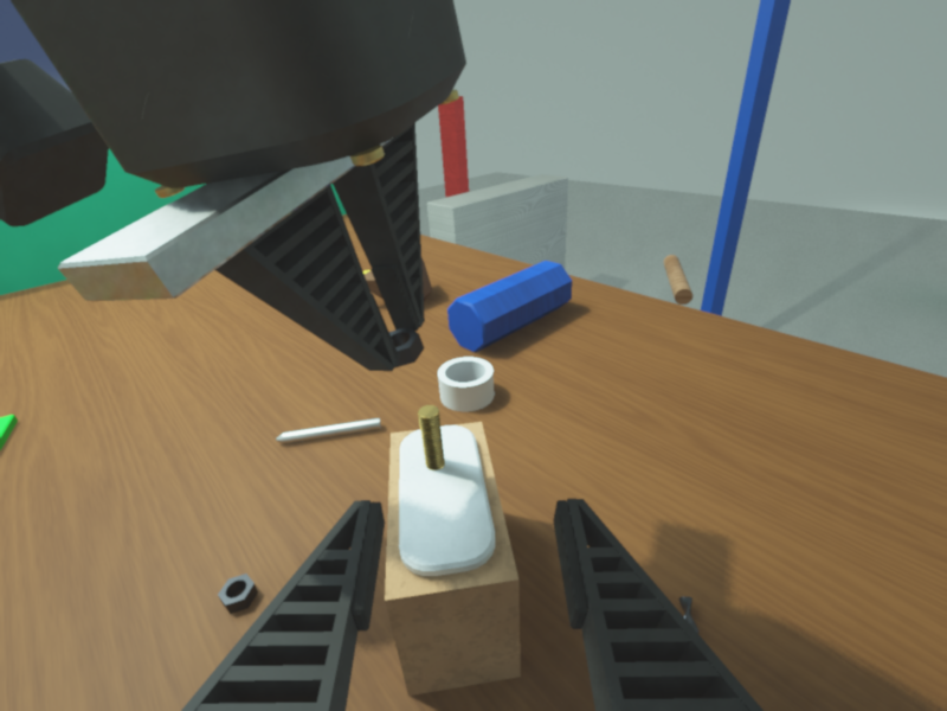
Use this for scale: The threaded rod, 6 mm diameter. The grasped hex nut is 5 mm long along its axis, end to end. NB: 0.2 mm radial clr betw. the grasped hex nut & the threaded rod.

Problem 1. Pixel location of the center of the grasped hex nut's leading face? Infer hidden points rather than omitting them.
(404, 354)
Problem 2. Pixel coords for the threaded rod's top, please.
(428, 410)
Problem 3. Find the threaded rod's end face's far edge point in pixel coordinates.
(427, 404)
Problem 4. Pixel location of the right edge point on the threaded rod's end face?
(438, 409)
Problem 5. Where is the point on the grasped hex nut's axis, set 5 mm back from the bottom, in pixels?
(398, 339)
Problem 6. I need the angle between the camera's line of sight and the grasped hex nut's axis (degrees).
56°
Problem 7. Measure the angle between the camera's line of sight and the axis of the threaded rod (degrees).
54°
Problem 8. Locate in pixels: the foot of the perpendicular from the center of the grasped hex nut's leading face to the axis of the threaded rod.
(421, 357)
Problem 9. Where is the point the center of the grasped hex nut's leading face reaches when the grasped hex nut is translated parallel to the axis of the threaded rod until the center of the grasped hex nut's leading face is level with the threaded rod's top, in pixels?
(412, 407)
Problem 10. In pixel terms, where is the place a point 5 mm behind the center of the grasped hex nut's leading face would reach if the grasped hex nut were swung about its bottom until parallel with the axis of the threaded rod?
(402, 338)
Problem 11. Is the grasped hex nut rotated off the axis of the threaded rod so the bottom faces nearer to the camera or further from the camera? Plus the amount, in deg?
further, 6°
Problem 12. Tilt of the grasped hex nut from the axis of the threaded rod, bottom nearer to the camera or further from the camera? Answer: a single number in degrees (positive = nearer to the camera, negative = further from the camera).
-6
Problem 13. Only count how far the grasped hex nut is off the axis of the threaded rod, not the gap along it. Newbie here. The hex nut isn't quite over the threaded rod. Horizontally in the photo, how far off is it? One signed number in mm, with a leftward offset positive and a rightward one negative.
+4 mm
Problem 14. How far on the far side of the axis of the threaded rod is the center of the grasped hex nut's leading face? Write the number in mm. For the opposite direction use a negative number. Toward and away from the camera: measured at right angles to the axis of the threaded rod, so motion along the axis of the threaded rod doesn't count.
3
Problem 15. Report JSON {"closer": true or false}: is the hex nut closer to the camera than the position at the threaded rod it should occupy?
{"closer": false}
